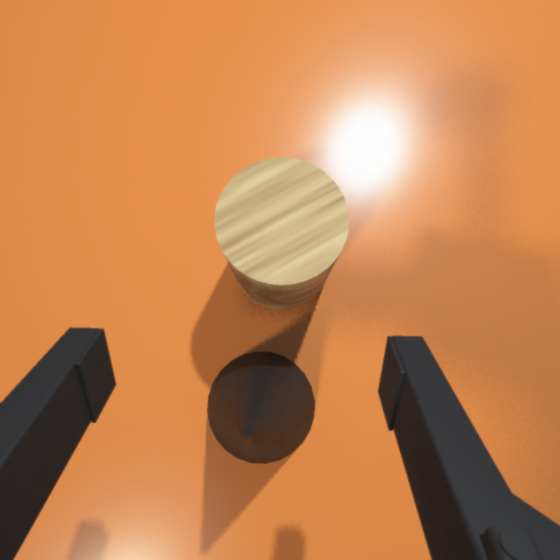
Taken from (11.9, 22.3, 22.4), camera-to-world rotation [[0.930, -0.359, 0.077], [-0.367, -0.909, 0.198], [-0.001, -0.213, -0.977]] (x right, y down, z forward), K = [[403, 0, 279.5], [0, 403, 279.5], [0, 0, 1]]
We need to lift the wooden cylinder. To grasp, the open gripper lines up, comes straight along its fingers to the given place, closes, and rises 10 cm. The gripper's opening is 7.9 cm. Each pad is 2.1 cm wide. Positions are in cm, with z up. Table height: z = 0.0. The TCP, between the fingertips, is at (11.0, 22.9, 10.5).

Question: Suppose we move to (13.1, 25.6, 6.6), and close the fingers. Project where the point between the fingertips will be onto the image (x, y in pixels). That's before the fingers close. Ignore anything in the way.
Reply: (278, 279)

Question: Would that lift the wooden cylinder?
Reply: No.

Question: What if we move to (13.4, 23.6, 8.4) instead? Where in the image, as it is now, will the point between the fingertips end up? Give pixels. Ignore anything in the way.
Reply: (307, 318)

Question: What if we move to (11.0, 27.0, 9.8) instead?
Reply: (204, 242)
